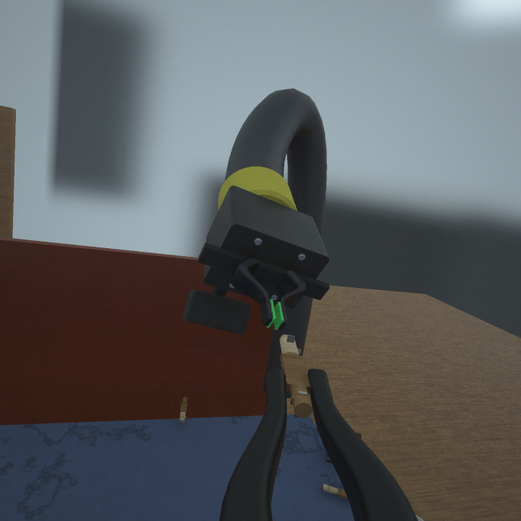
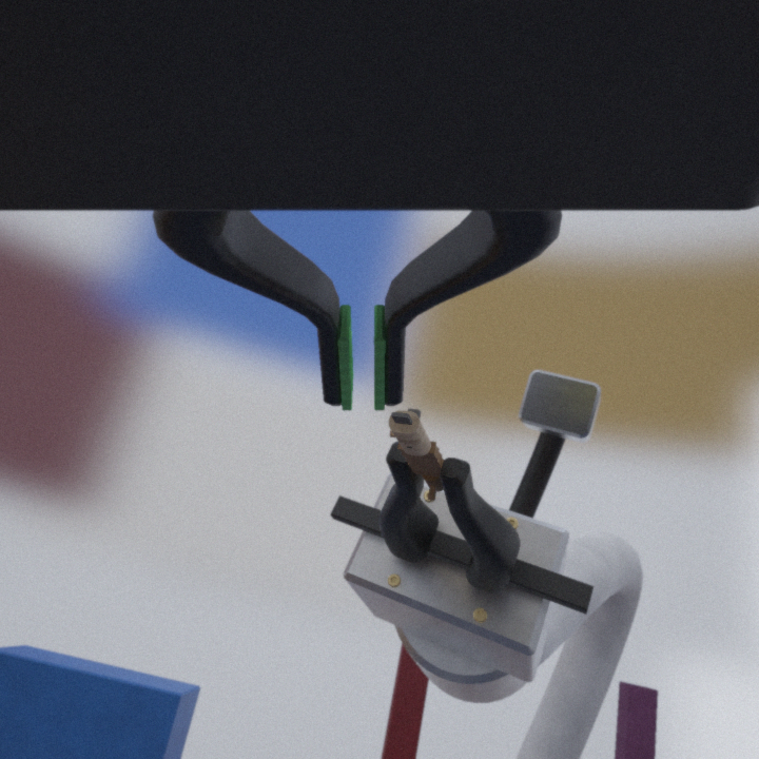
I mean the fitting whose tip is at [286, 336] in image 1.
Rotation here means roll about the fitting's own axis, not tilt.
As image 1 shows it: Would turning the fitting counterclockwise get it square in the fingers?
yes

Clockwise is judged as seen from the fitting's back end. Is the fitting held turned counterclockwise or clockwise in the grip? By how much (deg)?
10 degrees clockwise

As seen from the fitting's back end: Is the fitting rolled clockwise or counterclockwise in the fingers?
clockwise
